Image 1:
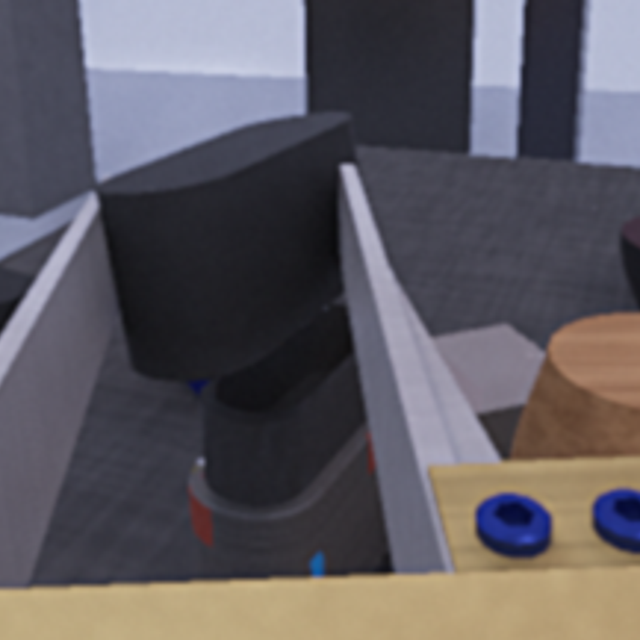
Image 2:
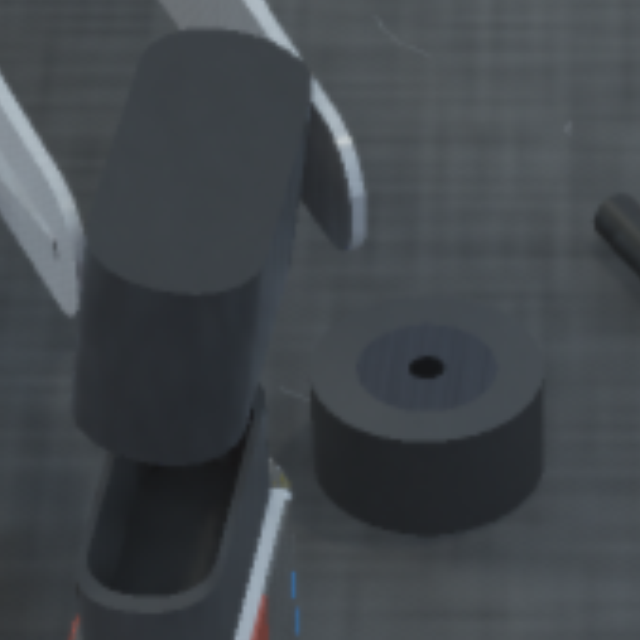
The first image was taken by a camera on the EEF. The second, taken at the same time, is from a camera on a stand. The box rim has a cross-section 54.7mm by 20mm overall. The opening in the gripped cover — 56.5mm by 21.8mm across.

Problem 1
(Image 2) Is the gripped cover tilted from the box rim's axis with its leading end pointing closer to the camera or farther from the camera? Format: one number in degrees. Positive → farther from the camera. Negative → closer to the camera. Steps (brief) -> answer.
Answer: Leading end at (183, 329)
20 mm back along its center line: (195, 212)
If it were straight, that would be at (174, 209)
The difference has a component of 3.2 px closer to the camera
At about 4.44 px/mm, that's 3.2 / 4.44 = 0.7 mm
Its tail end leans asin(0.7 / 20) = 2° that way, so its leading end points farther from the camera
Answer: +2

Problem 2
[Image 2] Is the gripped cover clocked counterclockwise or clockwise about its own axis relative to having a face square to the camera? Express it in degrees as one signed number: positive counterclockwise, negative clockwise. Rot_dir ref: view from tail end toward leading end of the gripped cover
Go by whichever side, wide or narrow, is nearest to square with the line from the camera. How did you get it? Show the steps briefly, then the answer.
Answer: Across its leading end, its midline runs from (97, 312) to (268, 346)
Square to the camera, that would run from (96, 318) to (269, 340)
So it's rolled about 6° clockwise
Answer: -6

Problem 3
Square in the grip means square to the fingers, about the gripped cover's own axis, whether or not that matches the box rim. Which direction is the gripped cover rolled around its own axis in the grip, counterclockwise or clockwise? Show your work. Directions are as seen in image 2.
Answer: Across its leading end, its midline runs from (97, 312) to (268, 346)
Square in the fingers, that would run from (100, 341) to (264, 316)
So it's rolled about 31° clockwise
Answer: Clockwise

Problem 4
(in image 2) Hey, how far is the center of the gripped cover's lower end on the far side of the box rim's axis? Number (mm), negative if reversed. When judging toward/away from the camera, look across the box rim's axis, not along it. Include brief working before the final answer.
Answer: Image 2: leading end at (183, 329), box rim at (172, 482)
Image 1: leading end at (262, 309), box rim at (302, 352)
Let g be the gap along the axis, d the offset away from image 2's camera, and s the offset to the right in image 2
s ≈ 3.1 mm
In image 2 it looks 20.8 mm out along the axis: 0.78 g + 0.63 d = 20.8
In image 1 it looks 7.5 mm out along the axis: 0.89 g - 0.43 d + 0.13 s = 7.5
Solving: g = 15.0 mm, d = 14.5 mm
Answer: +14.5

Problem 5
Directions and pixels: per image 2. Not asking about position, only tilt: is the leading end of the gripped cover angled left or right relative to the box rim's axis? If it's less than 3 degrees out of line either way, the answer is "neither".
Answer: Left

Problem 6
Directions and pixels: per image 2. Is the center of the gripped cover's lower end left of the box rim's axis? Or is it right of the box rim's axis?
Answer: Right

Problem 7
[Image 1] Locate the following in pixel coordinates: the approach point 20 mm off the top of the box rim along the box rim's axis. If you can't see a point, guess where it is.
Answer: (300, 255)

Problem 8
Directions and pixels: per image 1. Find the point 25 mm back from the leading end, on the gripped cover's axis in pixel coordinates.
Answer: (239, 171)

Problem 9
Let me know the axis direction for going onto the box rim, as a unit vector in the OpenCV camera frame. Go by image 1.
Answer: [0.03, 0.95, 0.30]

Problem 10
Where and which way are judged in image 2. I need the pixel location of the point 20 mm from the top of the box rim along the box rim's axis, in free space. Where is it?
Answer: (163, 366)

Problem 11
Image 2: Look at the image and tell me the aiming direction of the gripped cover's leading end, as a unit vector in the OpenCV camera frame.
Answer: [-0.16, 0.67, 0.72]

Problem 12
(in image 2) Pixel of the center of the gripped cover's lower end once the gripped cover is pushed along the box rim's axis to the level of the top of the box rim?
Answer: (189, 415)

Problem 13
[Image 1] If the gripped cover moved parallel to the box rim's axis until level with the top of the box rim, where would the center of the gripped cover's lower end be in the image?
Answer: (265, 386)

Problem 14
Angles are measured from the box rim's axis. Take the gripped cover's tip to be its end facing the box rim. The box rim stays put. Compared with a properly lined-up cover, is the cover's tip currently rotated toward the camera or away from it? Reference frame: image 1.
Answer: The tip is rotated 4° toward the camera.

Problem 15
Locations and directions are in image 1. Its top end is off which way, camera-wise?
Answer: Away from the camera.

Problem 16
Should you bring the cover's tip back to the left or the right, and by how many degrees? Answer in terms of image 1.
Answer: The left, 7°

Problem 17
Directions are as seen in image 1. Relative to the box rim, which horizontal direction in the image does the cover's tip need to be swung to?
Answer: Left
